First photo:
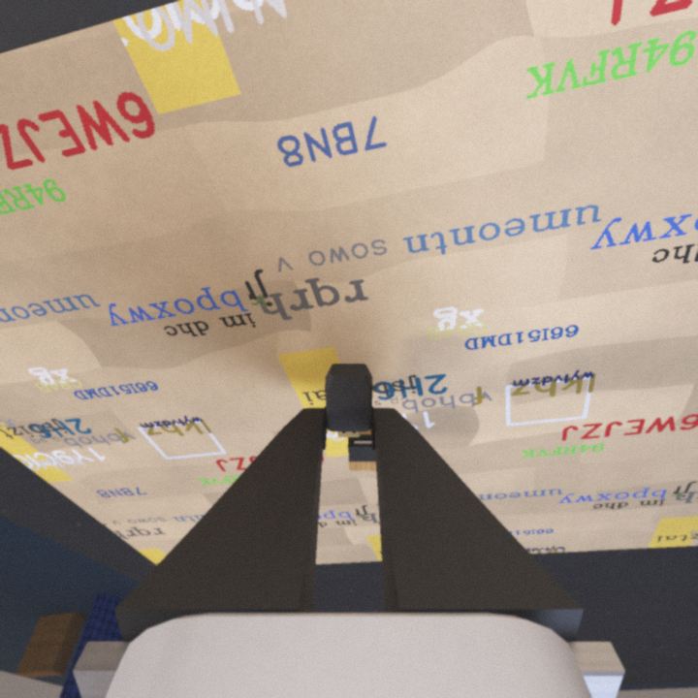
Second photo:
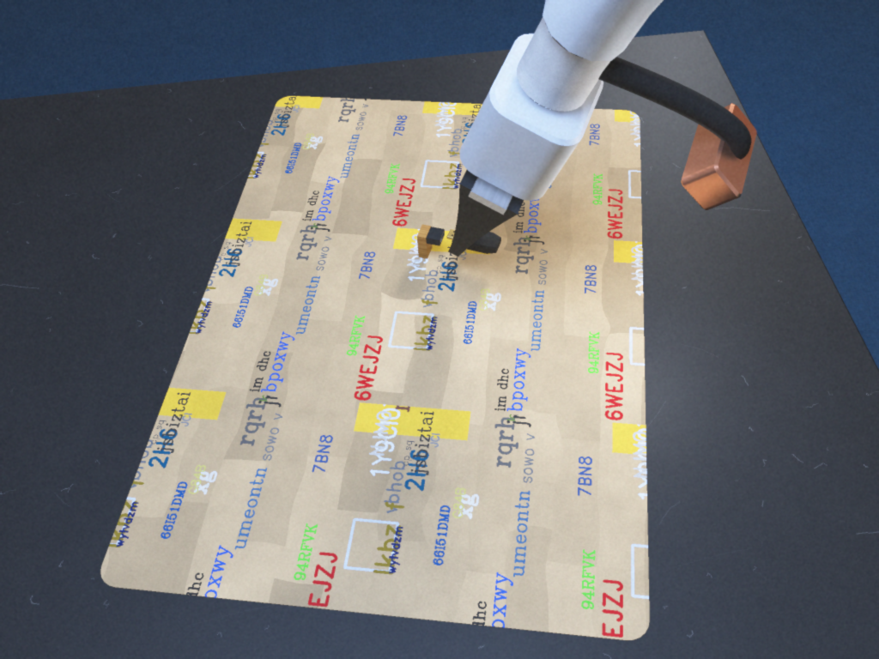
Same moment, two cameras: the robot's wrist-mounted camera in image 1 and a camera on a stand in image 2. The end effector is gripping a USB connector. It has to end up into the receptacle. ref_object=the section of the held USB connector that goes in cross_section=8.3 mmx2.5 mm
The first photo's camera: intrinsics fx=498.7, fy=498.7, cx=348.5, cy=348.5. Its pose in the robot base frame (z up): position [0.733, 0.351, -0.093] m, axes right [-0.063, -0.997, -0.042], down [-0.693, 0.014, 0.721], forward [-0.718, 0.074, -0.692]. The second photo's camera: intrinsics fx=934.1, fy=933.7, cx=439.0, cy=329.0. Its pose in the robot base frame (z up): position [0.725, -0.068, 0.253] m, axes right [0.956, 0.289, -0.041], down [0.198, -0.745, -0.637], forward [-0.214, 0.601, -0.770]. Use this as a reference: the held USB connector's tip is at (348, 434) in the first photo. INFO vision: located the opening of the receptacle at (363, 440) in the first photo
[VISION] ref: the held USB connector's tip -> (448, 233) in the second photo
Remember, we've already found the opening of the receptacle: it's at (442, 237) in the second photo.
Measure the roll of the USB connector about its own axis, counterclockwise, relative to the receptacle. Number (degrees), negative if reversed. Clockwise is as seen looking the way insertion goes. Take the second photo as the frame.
2.4

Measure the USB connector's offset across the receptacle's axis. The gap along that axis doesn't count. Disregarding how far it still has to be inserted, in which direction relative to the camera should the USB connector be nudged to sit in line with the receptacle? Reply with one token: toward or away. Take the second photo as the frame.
toward

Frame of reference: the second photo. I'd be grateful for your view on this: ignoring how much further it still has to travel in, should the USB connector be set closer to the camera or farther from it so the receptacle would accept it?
closer

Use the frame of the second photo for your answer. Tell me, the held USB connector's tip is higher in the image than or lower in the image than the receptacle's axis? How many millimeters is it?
Higher, 3.3 mm

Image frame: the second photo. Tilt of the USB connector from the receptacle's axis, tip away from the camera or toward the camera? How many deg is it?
Away, 2.8°

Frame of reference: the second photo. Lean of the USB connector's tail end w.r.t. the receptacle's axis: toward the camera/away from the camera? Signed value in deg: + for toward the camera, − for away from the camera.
2.8
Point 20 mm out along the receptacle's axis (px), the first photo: (360, 407)
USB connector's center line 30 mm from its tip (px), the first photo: (348, 381)
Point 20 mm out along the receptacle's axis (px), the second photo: (470, 242)
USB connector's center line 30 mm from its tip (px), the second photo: (490, 243)
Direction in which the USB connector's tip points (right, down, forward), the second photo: [-0.94, -0.24, 0.26]
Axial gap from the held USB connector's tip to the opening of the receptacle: 3.0 mm
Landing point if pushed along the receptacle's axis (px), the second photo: (444, 232)
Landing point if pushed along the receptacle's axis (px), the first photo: (349, 439)

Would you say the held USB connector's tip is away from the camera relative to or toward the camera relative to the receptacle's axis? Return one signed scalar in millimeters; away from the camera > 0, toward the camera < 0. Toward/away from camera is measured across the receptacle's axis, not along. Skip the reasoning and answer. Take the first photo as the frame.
1.1

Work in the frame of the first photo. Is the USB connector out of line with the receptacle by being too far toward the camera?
No
